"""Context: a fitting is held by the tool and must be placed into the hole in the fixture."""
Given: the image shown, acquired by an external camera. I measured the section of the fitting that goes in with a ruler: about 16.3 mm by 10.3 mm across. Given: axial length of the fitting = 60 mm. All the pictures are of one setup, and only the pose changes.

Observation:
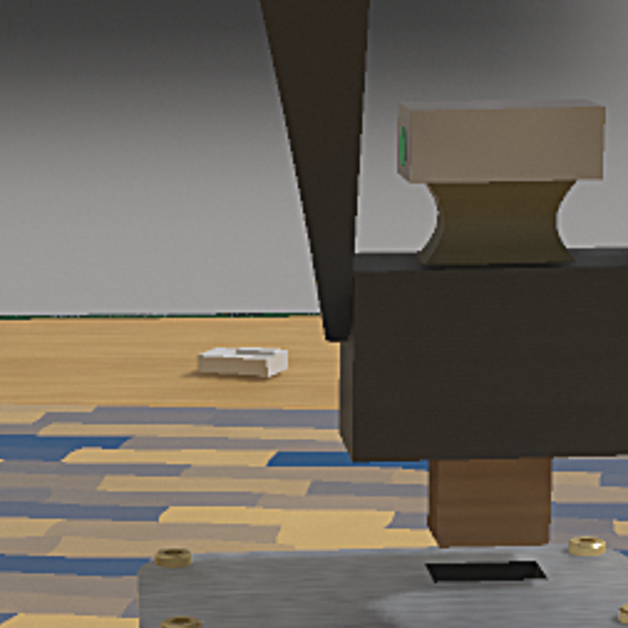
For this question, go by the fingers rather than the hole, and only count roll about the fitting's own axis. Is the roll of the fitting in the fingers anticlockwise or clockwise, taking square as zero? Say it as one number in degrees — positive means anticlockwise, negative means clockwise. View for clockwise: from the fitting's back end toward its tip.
0

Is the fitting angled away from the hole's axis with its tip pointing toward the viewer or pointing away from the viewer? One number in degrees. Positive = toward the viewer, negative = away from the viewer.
0

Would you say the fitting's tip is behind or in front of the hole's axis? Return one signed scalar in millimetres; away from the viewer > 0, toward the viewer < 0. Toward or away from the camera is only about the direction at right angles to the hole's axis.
0.0

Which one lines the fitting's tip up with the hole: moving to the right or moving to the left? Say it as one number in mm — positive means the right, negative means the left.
-0.1

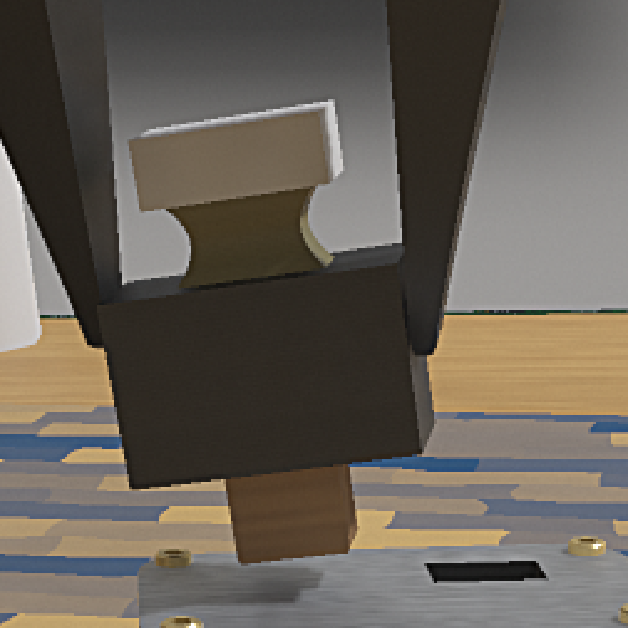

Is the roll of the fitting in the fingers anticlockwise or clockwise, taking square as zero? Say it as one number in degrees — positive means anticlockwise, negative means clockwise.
3

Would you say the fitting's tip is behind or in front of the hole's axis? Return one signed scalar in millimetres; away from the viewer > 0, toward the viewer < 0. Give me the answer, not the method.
-3.9

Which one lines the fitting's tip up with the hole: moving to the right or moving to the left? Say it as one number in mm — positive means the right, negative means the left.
27.1

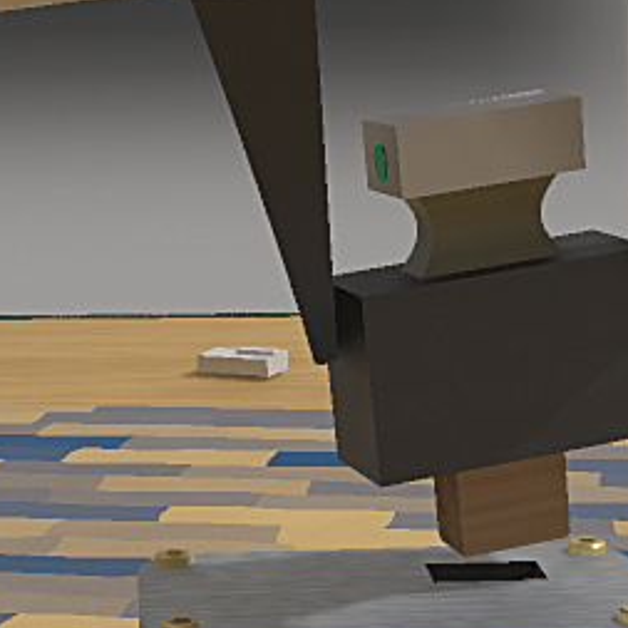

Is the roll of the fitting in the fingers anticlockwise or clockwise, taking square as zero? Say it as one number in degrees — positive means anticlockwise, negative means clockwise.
12

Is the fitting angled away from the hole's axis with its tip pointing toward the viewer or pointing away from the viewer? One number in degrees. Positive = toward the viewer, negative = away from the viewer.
-2

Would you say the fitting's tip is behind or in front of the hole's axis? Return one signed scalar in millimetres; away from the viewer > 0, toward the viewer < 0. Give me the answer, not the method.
-1.6

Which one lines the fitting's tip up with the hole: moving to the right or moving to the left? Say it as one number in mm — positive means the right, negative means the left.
-2.6

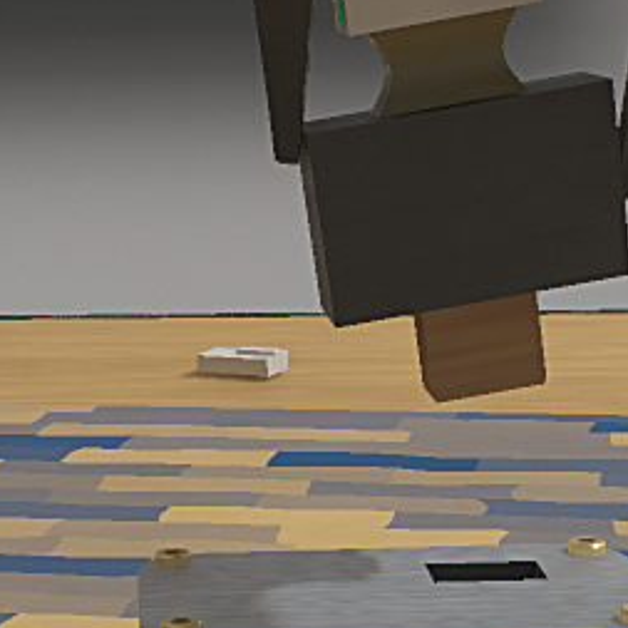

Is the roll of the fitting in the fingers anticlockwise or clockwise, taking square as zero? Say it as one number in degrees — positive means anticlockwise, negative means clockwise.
8

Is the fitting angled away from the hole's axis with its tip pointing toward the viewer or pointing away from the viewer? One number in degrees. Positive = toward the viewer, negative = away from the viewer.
-1

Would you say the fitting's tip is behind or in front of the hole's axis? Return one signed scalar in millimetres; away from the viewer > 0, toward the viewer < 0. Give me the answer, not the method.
4.5

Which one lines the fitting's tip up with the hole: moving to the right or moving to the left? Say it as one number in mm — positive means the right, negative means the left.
0.9

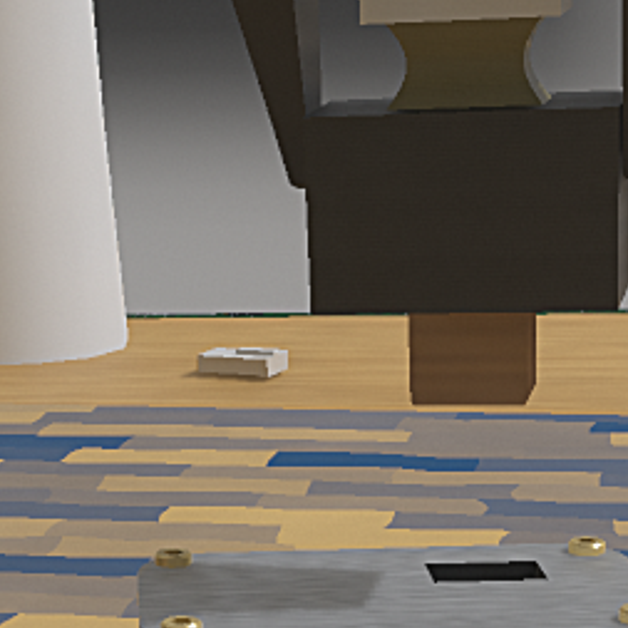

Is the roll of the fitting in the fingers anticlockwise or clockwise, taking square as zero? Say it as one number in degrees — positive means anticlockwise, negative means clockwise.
-1

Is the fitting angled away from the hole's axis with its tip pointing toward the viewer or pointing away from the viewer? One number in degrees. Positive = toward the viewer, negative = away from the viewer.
-2

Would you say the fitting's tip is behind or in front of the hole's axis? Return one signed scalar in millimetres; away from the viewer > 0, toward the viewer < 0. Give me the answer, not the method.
-3.2

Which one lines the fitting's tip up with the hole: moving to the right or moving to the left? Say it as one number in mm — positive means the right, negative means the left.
2.3

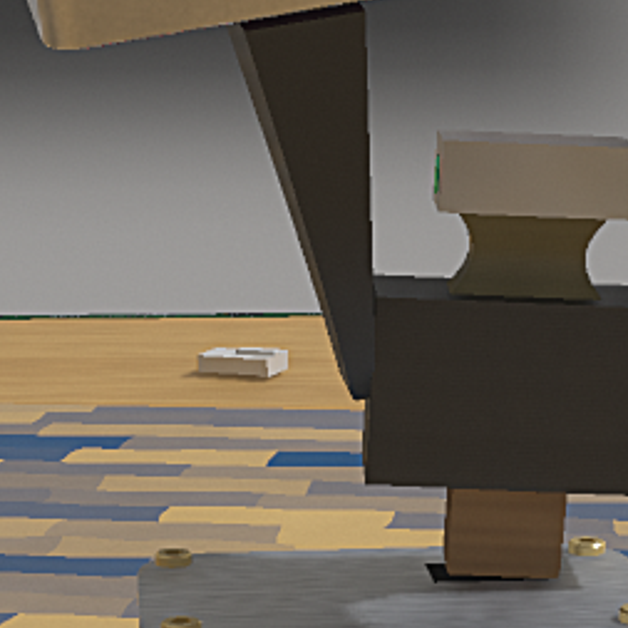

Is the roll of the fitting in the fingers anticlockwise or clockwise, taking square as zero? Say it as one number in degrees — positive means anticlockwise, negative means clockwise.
-10

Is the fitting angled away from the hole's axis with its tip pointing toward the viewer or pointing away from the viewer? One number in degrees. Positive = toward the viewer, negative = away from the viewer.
-1

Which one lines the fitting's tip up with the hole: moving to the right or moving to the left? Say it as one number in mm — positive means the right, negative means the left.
-2.0
